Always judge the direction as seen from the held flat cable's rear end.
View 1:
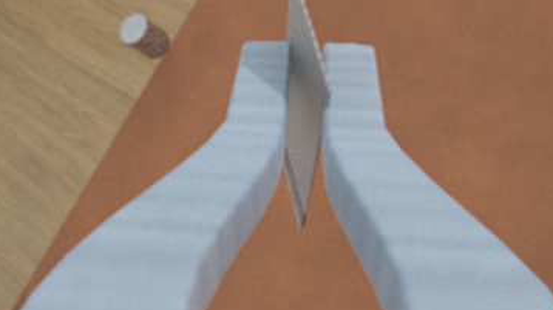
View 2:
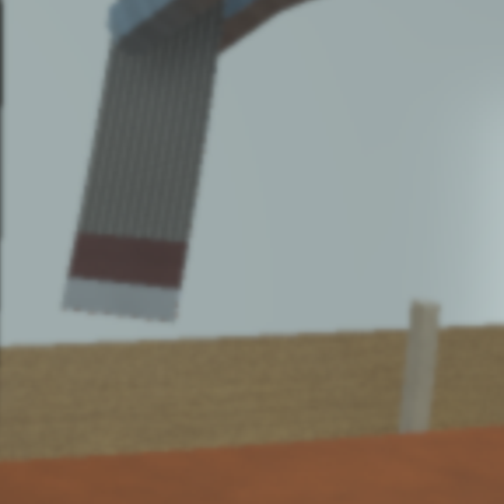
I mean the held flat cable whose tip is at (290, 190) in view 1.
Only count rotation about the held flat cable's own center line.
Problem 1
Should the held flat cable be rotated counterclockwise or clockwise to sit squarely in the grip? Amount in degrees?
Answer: 17° clockwise

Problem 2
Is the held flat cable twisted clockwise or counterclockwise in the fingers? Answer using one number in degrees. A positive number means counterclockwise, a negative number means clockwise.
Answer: 17
